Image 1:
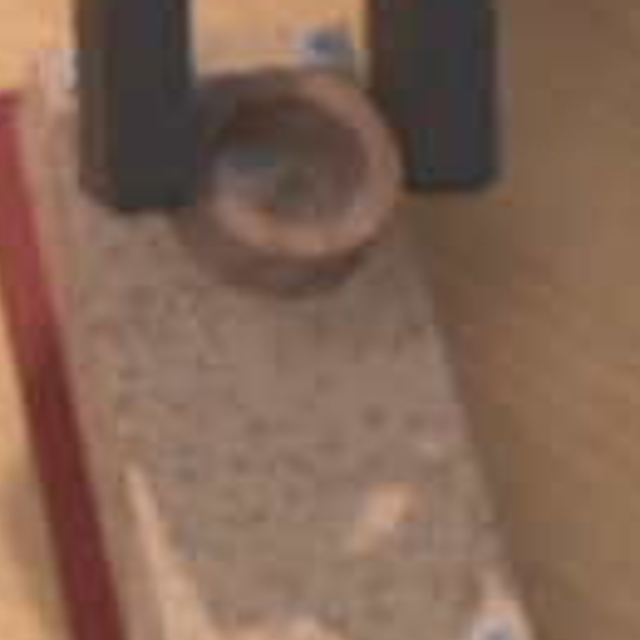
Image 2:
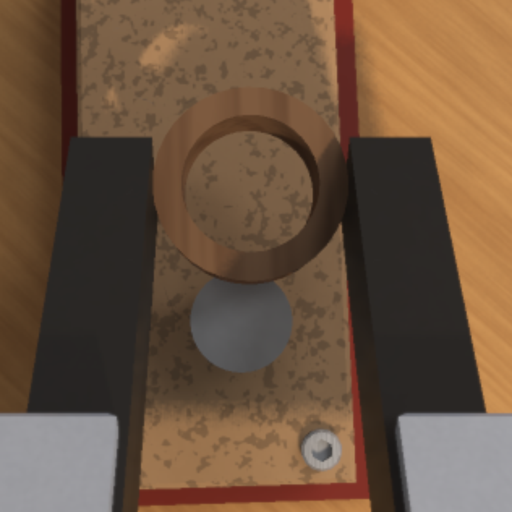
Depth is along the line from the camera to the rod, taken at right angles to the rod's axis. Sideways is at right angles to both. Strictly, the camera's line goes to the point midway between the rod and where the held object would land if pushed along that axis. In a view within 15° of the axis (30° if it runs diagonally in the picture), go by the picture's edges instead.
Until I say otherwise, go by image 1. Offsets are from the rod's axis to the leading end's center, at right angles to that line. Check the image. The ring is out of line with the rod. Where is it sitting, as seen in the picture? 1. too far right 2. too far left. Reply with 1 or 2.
1
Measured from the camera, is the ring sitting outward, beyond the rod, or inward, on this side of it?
Inward
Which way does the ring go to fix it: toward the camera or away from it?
Away from the camera, 15.6 mm.
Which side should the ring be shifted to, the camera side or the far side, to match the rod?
The far side, 15.6 mm.
